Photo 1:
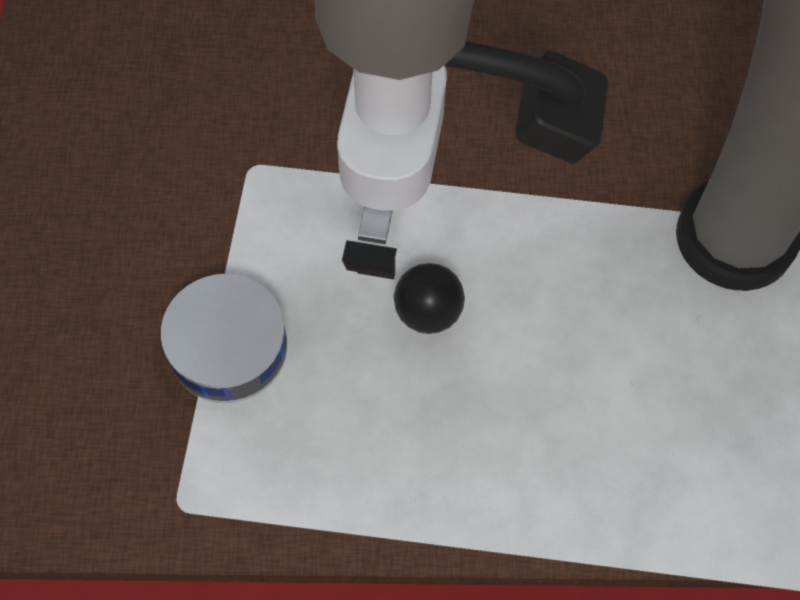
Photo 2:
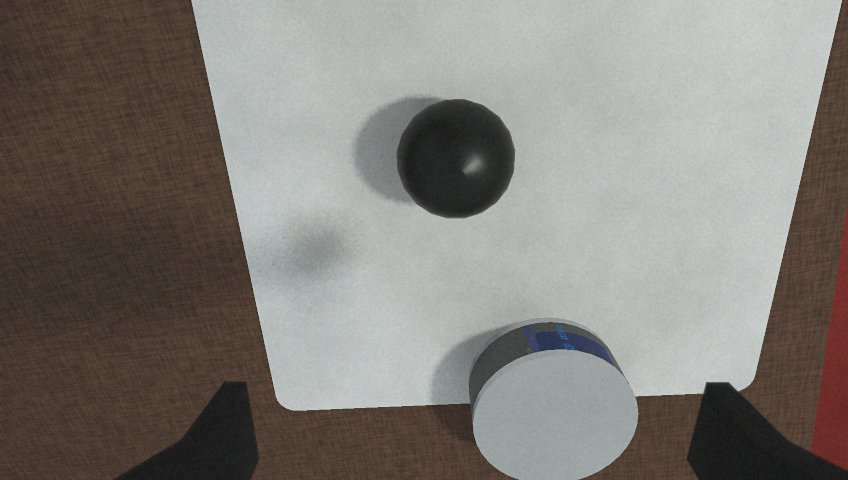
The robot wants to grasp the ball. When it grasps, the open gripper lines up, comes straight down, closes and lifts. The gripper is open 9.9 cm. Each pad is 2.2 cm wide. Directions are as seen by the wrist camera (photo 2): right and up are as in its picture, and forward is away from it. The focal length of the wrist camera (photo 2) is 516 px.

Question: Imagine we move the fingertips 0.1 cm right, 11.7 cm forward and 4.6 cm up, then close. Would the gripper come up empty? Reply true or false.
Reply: true

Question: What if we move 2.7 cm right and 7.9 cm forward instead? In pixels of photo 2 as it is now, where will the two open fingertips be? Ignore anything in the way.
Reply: (394, 348) and (658, 348)

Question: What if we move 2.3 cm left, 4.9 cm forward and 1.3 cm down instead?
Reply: (230, 407) and (541, 408)

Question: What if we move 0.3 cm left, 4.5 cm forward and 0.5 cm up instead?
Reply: (292, 355) and (610, 356)
